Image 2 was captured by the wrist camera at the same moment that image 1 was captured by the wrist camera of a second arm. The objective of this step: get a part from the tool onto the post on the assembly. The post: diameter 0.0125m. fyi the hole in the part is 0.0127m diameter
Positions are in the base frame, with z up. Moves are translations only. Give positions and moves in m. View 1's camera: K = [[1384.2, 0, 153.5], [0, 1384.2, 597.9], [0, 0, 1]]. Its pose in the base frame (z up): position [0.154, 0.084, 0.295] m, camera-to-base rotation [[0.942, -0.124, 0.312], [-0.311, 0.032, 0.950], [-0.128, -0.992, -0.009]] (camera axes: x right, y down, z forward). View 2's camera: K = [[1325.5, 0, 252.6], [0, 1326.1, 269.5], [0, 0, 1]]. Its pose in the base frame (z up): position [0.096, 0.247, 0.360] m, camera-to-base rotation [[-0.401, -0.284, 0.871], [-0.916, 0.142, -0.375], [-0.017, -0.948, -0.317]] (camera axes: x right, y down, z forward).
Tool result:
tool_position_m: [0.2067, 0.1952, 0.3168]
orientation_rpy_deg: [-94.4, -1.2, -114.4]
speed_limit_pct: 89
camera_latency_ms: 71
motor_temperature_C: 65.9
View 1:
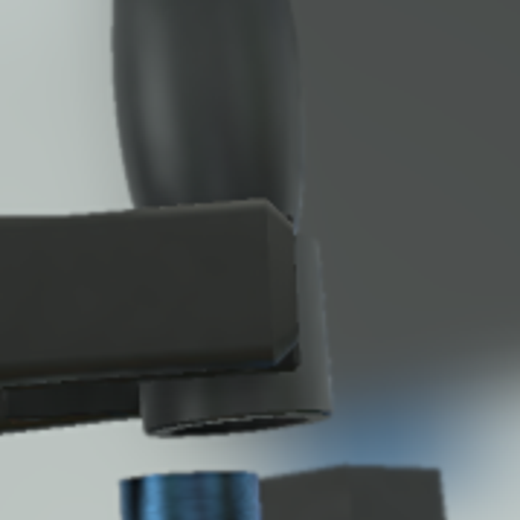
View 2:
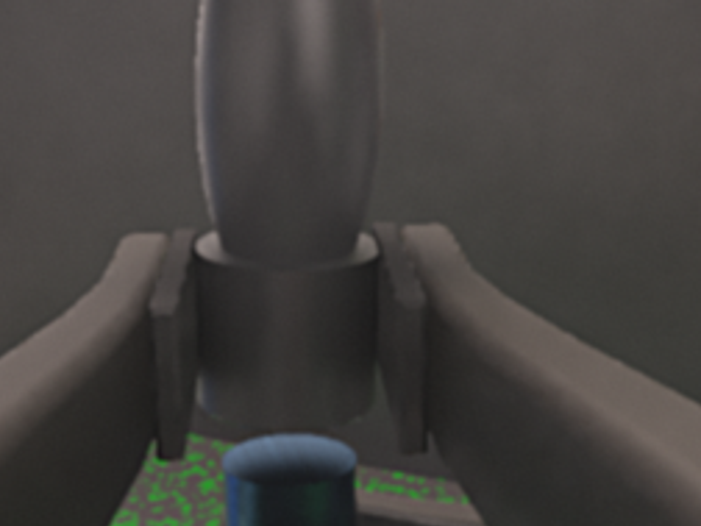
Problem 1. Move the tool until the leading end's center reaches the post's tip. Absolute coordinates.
[0.2021, 0.1971, 0.3129]
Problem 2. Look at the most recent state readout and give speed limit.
89%
